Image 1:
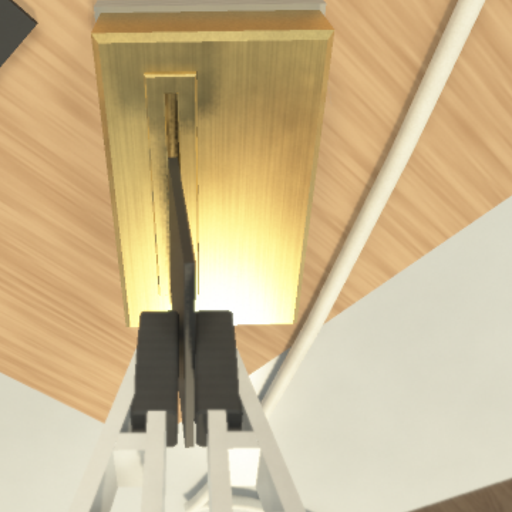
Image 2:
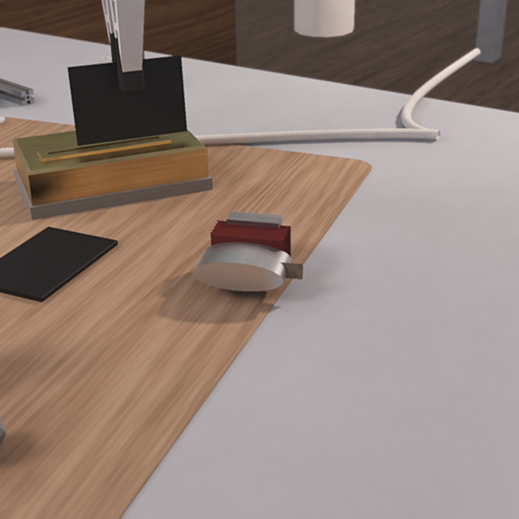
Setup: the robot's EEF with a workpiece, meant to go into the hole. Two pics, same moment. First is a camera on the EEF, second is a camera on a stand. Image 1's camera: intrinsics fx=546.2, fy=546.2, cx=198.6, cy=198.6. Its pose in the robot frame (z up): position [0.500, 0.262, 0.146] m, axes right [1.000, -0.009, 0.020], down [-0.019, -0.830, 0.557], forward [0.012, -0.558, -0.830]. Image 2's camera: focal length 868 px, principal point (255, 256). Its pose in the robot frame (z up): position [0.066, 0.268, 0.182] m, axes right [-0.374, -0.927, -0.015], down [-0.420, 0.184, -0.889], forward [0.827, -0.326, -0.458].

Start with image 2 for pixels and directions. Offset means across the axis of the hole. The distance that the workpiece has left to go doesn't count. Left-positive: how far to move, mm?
15.0 mm
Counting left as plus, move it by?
15.0 mm
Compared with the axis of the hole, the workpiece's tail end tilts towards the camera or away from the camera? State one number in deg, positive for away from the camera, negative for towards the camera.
6
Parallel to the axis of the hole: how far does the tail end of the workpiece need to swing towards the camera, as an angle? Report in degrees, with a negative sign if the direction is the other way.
6
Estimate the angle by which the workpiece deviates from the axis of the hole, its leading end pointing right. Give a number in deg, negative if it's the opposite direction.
1
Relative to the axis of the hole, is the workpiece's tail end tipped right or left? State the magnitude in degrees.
left, 1°
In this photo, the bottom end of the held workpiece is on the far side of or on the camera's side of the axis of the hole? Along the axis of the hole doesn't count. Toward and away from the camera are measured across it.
far side
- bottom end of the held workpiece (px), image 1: (174, 250)
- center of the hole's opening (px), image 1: (175, 200)
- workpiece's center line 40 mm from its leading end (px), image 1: (189, 368)
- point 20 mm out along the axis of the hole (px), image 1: (173, 248)
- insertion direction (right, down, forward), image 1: [-0.02, -0.56, 0.83]
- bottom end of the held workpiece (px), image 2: (133, 138)
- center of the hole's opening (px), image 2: (104, 145)
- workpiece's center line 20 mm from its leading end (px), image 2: (129, 100)
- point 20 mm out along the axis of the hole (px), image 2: (101, 108)
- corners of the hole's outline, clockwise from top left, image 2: (47, 152), (158, 136), (160, 137), (48, 154)
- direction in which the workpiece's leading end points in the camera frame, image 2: [0.05, 0.93, 0.37]
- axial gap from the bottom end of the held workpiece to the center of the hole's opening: 1.8 mm
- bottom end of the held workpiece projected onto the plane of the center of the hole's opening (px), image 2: (133, 141)
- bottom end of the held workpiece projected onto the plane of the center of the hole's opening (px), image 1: (174, 246)
